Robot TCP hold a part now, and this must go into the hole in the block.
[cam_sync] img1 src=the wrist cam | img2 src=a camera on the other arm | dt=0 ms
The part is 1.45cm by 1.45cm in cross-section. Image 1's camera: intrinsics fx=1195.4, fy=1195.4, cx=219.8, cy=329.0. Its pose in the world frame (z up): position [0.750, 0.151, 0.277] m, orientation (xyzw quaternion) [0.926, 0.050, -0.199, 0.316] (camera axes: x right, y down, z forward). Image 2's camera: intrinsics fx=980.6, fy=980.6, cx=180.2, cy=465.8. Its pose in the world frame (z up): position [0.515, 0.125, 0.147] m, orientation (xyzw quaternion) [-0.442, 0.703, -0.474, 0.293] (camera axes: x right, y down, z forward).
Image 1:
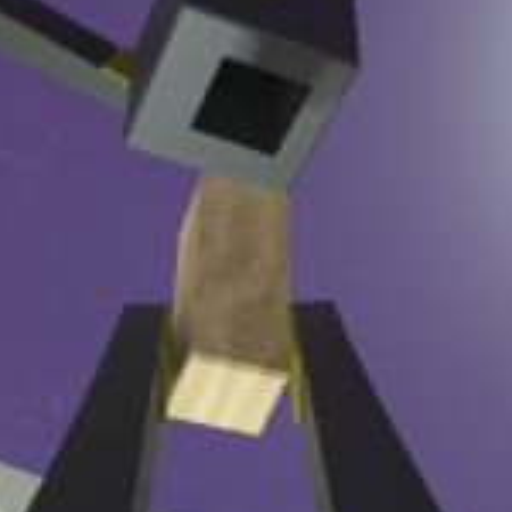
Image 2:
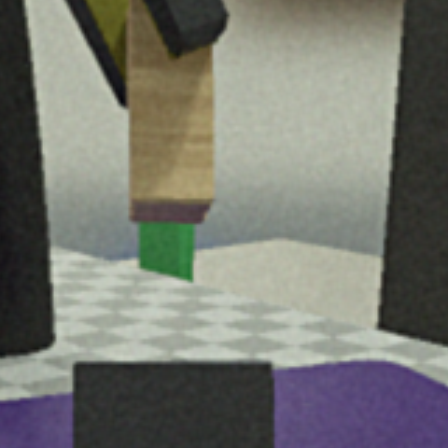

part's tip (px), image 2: x=170, y=213
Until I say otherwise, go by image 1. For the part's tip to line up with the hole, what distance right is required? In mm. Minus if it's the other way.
2.4
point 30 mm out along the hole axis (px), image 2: x=166, y=211
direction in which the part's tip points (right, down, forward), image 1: [0.03, -0.73, 0.69]
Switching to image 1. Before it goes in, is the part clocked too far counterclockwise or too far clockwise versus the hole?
counterclockwise
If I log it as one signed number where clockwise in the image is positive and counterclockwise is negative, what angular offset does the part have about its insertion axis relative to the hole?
-5.3°
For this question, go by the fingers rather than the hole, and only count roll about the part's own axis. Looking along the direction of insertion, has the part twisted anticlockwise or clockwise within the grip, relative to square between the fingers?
clockwise
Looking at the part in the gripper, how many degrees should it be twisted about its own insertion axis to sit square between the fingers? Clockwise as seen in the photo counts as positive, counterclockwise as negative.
-17.2°
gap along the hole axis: 29.0 mm
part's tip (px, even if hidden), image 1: x=233, y=211
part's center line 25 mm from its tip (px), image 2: x=169, y=78
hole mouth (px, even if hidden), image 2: x=167, y=373
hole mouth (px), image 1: x=250, y=108
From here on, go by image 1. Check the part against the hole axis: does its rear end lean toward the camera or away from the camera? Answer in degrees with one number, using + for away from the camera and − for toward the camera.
0.0
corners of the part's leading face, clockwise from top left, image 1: x=206, y=173, x=282, y=191, x=258, y=247, x=185, y=230
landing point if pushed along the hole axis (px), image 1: x=236, y=106
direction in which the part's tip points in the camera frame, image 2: [0.01, 1.00, -0.02]
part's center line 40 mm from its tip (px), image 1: x=226, y=395
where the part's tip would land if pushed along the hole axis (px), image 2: x=171, y=371
